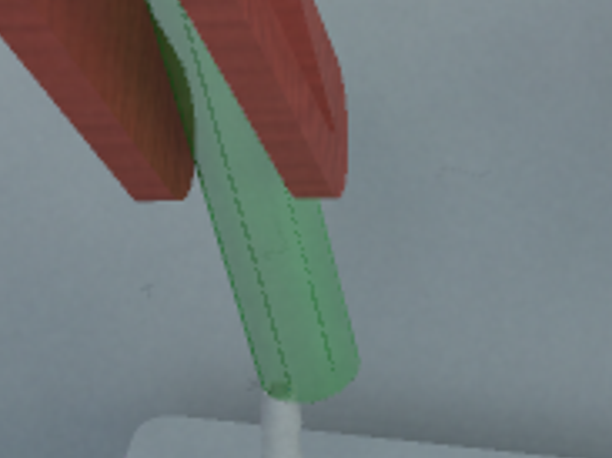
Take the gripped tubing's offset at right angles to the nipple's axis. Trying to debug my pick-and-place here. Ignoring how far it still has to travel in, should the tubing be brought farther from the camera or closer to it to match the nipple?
Farther
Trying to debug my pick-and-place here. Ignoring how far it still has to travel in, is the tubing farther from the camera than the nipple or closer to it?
Closer
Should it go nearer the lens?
No
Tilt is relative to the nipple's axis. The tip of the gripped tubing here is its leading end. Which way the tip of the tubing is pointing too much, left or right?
It points too much to the right.
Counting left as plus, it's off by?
-3 mm
